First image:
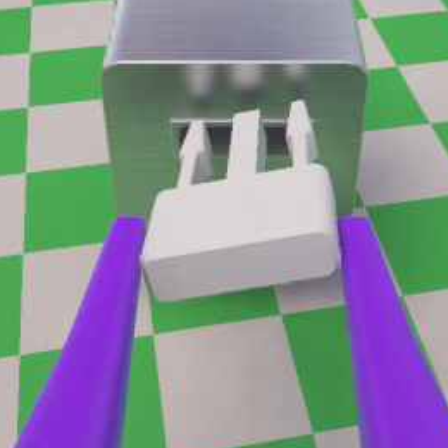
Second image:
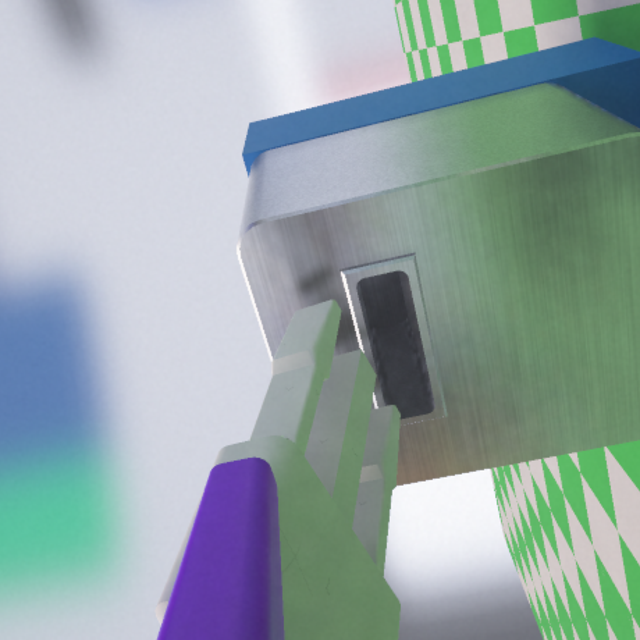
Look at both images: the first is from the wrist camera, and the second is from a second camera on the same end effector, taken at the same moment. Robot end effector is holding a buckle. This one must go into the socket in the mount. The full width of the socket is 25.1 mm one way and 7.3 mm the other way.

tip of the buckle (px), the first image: (250, 125)
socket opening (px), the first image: (242, 141)
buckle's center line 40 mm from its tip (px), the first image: (240, 249)
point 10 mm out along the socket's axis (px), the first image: (242, 176)
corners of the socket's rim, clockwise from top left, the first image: (178, 126), (306, 127), (305, 155), (179, 154)
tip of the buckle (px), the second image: (349, 365)
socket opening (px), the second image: (397, 349)
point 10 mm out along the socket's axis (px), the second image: (408, 392)
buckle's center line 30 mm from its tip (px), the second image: (307, 559)
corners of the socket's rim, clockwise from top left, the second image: (354, 280), (406, 268), (436, 412), (388, 421)
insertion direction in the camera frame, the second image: [0.00, -0.39, 0.92]
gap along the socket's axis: 3.6 mm
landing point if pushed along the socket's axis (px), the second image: (347, 350)
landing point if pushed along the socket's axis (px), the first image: (250, 113)
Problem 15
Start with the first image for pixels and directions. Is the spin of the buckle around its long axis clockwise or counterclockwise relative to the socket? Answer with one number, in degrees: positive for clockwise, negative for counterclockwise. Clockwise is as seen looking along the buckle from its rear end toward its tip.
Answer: -14
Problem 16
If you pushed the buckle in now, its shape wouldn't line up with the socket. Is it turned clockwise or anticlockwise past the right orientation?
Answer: It's turned anticlockwise past it.
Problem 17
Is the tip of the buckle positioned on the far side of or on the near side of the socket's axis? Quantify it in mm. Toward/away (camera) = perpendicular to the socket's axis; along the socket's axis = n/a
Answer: near side, 7.1 mm
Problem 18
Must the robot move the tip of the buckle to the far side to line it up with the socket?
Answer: yes
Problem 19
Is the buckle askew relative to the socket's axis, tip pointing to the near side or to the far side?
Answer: far side
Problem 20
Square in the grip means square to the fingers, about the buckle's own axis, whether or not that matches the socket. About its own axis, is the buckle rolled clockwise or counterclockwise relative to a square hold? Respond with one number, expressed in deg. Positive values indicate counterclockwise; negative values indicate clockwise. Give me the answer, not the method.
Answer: 13
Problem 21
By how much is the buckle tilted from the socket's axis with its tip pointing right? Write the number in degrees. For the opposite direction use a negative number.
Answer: 3
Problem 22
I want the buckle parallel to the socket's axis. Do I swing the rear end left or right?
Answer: right
